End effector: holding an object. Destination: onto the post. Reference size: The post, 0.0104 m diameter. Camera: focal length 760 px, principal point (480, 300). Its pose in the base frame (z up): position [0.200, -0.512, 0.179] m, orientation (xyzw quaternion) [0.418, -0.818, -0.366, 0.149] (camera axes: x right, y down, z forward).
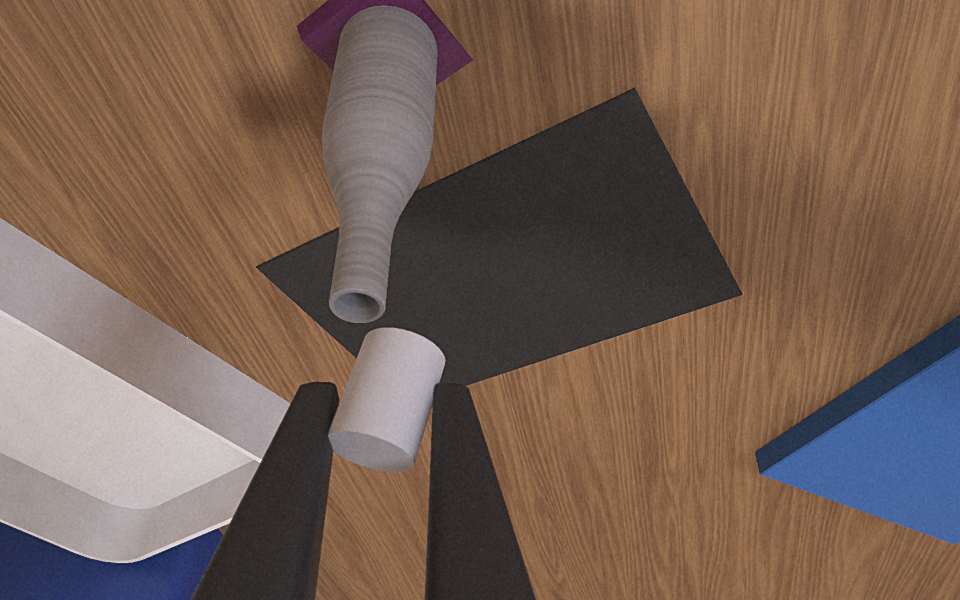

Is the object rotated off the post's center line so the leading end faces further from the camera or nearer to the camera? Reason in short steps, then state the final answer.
If it were straight, the object would be seen about 55° from end-on
It's seen about 62° from end-on
Its tail end leans 62 - 55 = 7° further from the camera, so its leading end points nearer to the camera
Answer: Nearer
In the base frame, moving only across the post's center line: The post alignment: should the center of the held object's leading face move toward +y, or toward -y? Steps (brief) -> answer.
Move to the right ≈ -9.7 mm, along [-0.72, -0.69, -0.08]
Move further from the camera ≈ -7.1 mm, along [-0.68, 0.73, -0.07]
y: -9.7 × -0.69 + -7.1 × 0.73 = 1.5 mm
Answer: +y
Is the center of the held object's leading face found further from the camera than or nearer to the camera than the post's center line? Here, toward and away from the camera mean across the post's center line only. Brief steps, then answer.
Leading end at (405, 350), post at (357, 307)
Gap along the axis ≈ 3.9 mm
Pushed straight on, it lands at (406, 333)
Its miss has a component of 22.3 px further from the camera
Scale that way ≈ 3.14 px/mm
Offset = 22.3 / 3.14 = 7.1 mm
Answer: Further
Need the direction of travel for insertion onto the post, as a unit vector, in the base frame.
[0.11, 0.00, -0.99]
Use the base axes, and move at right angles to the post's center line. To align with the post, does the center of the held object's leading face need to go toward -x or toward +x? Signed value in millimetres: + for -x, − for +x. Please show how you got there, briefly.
Move to the right ≈ -9.7 mm, along [-0.72, -0.69, -0.08]
Move further from the camera ≈ -7.1 mm, along [-0.68, 0.73, -0.07]
x: -9.7 × -0.72 + -7.1 × -0.68 = 11.8 mm
Answer: -11.8
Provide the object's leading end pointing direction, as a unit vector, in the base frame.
[0.02, -0.23, -0.97]
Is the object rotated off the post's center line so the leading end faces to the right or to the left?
Right
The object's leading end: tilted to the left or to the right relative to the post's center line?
Right
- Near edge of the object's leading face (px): (407, 329)
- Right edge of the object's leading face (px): (445, 362)
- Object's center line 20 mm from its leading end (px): (372, 445)
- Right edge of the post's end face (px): (385, 309)
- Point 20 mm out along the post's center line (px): (345, 399)
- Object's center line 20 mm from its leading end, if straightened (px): (398, 444)
